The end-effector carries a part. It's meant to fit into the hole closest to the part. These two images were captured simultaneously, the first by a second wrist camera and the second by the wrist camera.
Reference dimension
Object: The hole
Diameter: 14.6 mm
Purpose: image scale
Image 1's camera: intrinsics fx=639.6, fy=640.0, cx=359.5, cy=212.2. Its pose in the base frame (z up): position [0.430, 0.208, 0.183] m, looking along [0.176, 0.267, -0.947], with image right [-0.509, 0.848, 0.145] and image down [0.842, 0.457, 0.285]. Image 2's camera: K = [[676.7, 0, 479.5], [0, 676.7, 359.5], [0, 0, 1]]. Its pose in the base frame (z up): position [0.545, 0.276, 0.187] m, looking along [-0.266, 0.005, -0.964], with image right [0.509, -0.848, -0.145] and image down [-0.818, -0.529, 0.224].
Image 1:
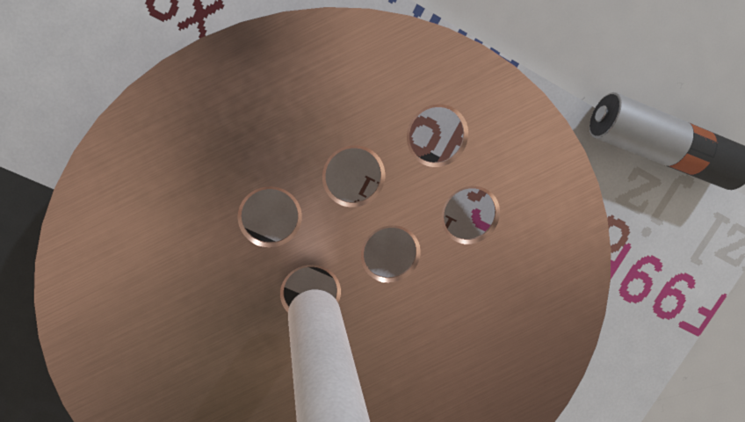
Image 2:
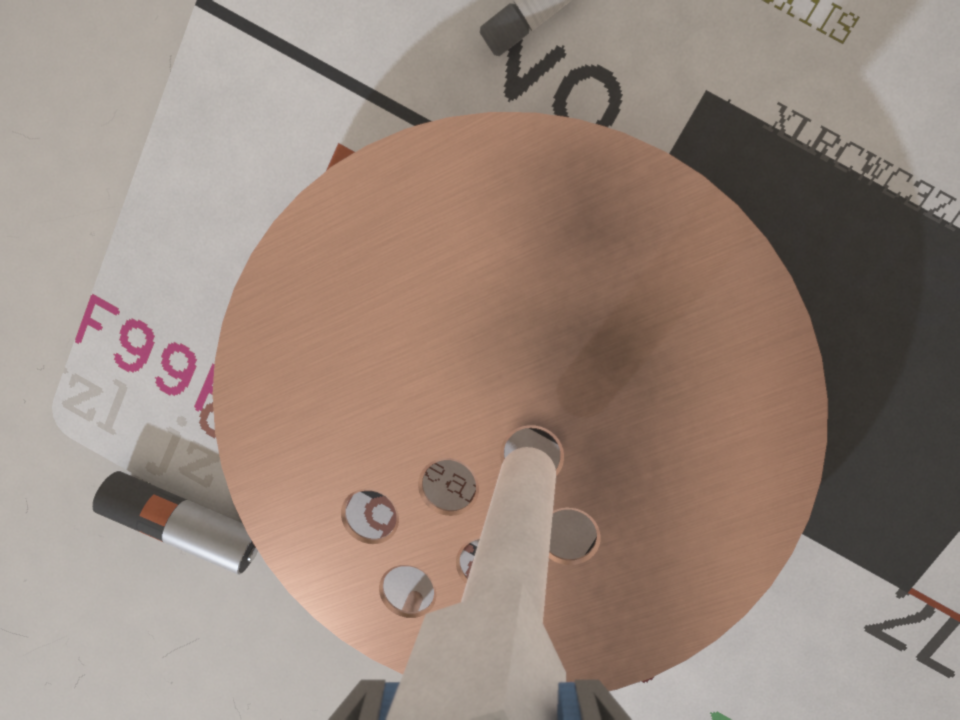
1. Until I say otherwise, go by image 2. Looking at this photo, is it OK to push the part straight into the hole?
Yes. It's lined up and straight, so guide it straight in.
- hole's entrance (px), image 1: (310, 293)
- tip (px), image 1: (314, 313)
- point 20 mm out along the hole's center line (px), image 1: (316, 327)
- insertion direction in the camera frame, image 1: [-0.14, -0.29, 0.95]
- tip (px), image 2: (528, 473)
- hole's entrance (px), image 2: (531, 455)
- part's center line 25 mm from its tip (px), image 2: (519, 520)
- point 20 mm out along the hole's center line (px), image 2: (525, 487)
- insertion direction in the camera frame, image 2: [0.14, -0.22, 0.96]
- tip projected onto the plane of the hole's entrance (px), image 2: (531, 454)
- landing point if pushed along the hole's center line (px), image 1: (310, 294)

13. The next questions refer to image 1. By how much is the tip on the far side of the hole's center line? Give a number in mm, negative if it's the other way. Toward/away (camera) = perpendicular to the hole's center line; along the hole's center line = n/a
0
